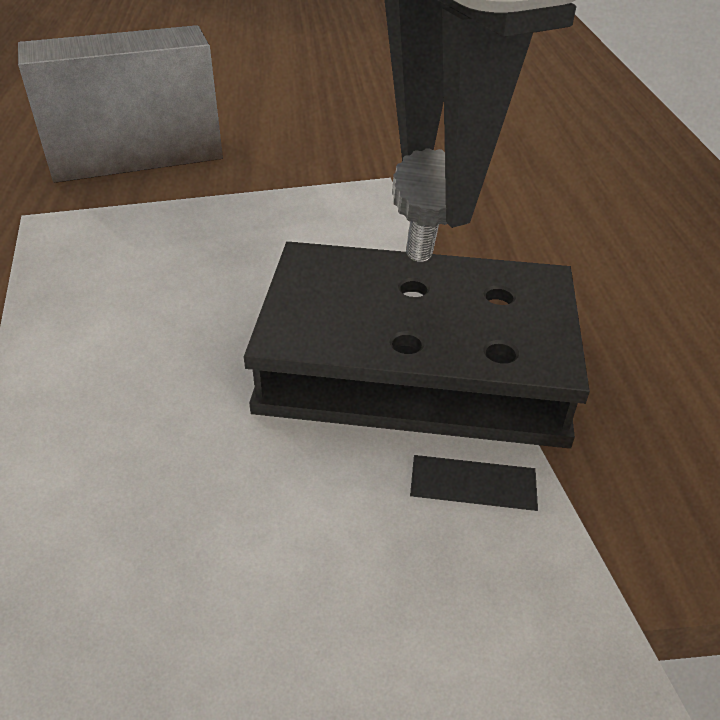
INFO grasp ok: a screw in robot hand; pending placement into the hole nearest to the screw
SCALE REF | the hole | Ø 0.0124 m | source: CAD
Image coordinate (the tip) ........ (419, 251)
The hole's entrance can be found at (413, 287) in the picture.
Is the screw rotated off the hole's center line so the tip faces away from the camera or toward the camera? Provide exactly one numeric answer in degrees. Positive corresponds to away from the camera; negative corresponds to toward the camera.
23

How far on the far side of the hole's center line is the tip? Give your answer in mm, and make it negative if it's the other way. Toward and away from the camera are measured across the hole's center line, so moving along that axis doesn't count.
-2.2

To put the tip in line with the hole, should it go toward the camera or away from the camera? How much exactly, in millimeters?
away, 2.2 mm

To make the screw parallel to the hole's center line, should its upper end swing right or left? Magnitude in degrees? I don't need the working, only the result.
left, 3 degrees

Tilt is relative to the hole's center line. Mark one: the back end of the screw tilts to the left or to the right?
right

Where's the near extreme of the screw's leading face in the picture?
(418, 262)

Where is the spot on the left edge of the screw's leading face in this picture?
(406, 249)

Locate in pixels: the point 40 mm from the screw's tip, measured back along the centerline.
(429, 193)

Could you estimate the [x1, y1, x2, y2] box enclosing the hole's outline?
[400, 279, 427, 295]

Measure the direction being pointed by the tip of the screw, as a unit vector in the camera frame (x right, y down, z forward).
[-0.02, 0.41, 0.91]

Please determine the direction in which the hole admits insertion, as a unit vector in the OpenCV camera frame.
[-0.02, 0.74, 0.67]

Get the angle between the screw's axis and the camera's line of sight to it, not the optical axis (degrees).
33 degrees

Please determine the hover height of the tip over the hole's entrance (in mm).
21.1 mm

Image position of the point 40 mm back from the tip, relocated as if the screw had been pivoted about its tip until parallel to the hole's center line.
(426, 166)

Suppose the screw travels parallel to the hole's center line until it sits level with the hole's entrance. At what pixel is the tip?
(415, 290)
